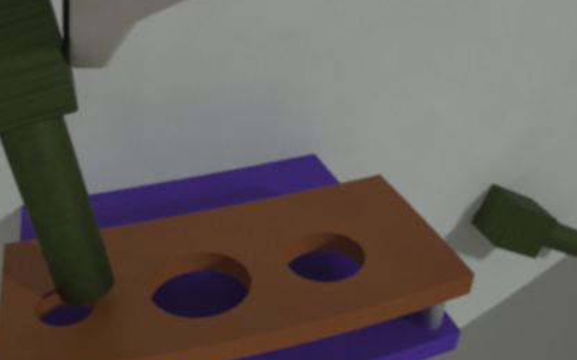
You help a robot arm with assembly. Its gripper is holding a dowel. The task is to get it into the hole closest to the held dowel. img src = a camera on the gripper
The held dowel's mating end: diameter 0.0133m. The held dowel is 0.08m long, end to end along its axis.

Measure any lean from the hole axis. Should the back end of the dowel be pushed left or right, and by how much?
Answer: Right, 7°
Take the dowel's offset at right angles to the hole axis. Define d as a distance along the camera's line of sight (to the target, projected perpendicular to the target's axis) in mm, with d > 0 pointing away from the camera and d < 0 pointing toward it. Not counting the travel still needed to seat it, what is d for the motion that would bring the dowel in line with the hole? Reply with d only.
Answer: -1
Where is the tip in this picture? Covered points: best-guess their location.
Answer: [85, 284]
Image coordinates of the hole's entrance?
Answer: [65, 305]
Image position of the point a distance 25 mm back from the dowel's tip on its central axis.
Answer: [54, 194]
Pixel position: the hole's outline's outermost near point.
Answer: [68, 325]
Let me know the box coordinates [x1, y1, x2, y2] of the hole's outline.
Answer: [34, 286, 95, 326]
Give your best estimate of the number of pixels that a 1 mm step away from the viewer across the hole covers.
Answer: 2.8
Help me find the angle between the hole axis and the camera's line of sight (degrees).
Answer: 50
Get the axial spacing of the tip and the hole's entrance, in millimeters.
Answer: 4
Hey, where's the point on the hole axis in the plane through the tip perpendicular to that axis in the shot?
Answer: [62, 293]
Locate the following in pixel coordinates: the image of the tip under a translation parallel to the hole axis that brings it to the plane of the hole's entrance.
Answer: [88, 297]
